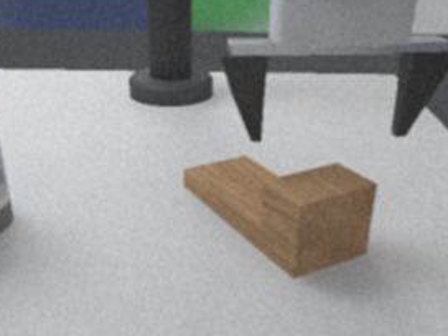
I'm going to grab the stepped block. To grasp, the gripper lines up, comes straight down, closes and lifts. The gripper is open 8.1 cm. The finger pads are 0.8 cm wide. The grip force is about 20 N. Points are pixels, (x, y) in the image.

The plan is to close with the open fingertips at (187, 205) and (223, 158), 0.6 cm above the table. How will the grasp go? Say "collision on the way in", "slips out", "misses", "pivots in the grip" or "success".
slips out
